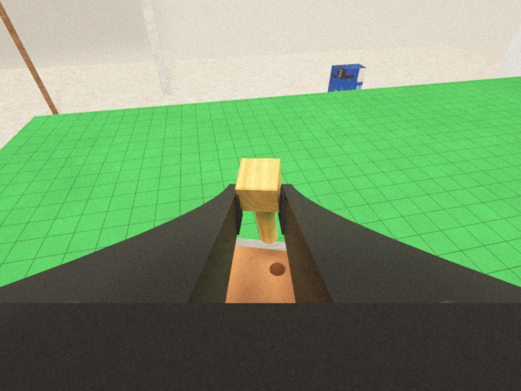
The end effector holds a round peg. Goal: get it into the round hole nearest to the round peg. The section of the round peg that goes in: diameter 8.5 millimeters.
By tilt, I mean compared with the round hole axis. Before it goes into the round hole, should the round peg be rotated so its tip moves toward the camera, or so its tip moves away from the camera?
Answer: It should be rotated so its tip moves toward the camera.

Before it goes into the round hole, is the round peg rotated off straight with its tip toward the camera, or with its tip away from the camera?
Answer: It's rotated with its tip away from the camera.

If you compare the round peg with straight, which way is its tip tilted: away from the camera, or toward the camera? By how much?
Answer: Away from the camera, 14 degrees

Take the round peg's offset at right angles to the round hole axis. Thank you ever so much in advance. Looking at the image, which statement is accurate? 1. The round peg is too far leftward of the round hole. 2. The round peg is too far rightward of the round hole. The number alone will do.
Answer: 1

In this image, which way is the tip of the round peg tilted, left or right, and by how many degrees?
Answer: Right, 5 degrees

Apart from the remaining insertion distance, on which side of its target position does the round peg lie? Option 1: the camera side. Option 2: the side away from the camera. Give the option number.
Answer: 1
